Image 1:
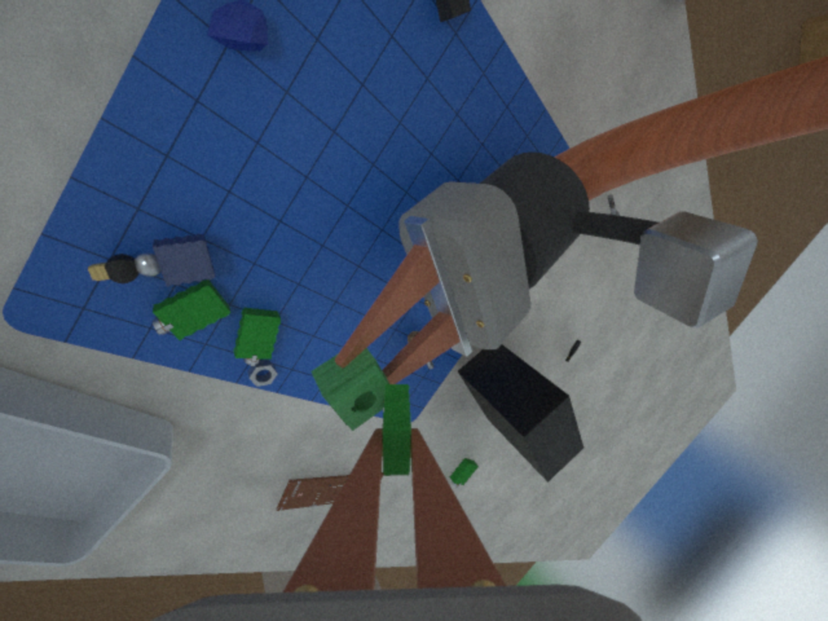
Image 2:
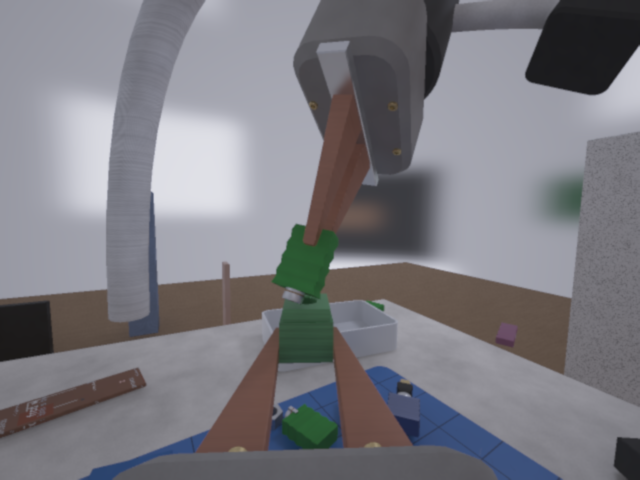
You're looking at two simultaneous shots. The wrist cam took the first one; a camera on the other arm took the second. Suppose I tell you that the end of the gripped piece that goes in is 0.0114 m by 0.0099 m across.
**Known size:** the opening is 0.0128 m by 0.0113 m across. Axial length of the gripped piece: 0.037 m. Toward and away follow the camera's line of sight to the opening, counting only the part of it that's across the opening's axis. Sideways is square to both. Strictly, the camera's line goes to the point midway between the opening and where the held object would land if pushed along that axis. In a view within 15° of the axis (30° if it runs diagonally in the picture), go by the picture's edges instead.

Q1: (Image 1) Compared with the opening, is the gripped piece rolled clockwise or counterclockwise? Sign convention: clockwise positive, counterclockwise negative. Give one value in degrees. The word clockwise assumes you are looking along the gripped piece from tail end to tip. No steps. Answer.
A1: +25
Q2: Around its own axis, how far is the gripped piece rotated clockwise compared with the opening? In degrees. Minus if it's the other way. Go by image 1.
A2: +25
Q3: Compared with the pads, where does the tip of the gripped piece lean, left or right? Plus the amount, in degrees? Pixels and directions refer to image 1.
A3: 0 deg
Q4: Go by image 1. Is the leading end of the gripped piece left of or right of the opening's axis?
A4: right
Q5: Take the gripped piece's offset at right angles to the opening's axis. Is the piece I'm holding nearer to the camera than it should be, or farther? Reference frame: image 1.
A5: It's farther than it should be.
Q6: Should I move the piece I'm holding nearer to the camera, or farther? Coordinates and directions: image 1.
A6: I should move it nearer.
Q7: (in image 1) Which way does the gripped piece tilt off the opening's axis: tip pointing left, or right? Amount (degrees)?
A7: 20 deg right
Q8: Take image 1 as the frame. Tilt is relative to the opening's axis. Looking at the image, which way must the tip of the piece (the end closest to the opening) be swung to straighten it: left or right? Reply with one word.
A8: left
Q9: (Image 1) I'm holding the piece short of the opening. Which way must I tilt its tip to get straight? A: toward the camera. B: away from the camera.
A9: A
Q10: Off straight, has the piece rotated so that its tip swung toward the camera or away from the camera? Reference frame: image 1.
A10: Away from the camera
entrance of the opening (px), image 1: (365, 402)
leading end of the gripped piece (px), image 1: (396, 399)
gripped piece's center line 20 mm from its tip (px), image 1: (396, 426)
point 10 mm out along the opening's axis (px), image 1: (374, 416)
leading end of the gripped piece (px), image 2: (291, 301)
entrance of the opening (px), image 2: (306, 300)
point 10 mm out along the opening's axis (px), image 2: (306, 281)
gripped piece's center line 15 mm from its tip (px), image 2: (302, 271)
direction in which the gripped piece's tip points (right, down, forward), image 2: [-0.32, 0.91, -0.27]
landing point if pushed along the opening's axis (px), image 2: (291, 309)
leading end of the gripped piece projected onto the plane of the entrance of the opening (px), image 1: (393, 394)
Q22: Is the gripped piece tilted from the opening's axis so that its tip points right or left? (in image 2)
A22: left
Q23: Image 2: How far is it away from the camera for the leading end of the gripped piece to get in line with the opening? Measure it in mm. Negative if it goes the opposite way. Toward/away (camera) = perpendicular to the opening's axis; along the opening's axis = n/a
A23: +12.6
